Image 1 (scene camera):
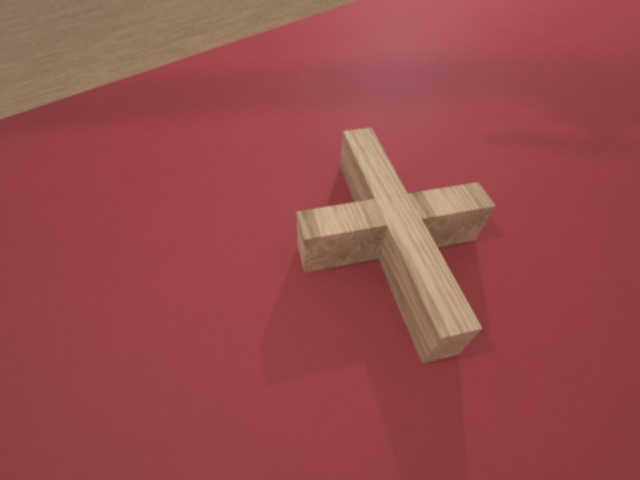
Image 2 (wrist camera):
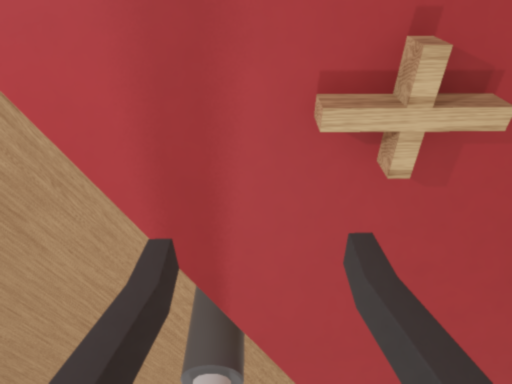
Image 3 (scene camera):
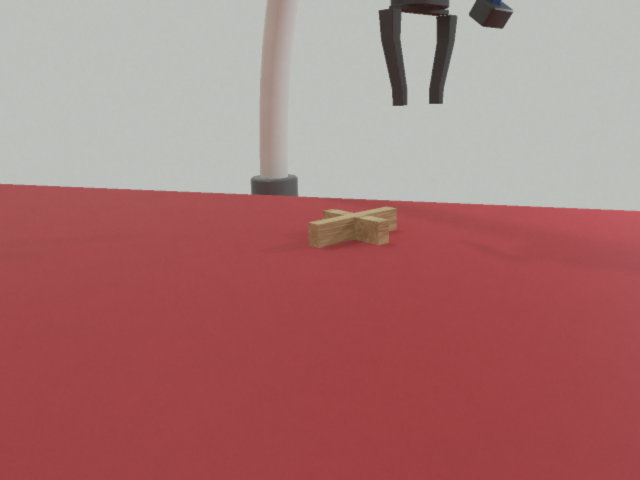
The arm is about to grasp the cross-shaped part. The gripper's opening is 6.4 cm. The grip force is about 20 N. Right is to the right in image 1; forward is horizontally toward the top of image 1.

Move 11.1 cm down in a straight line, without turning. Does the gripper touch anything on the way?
No
